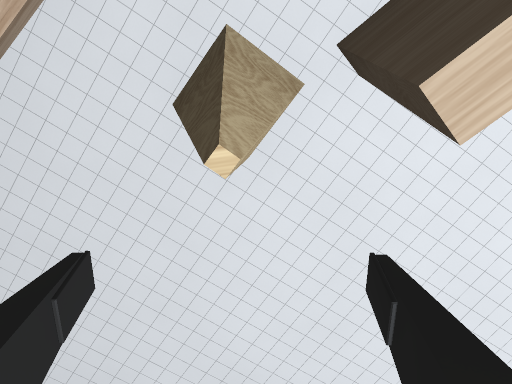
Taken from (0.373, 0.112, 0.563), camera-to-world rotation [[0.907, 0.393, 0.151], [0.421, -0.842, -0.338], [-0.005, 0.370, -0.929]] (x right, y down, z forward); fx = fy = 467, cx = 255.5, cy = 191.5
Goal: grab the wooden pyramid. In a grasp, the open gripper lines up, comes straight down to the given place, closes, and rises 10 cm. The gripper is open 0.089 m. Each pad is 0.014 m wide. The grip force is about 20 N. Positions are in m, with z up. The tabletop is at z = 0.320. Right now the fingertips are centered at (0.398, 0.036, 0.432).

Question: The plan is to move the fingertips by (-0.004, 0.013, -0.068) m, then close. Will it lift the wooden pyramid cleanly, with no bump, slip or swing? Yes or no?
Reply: No

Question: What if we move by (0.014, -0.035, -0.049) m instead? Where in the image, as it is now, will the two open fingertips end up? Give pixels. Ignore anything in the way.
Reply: (135, 285) and (331, 286)

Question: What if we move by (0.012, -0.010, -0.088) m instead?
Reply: (166, 203) and (340, 205)

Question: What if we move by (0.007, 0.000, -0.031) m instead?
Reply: (136, 234) and (365, 235)

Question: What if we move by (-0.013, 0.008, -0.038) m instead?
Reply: (98, 191) and (326, 192)
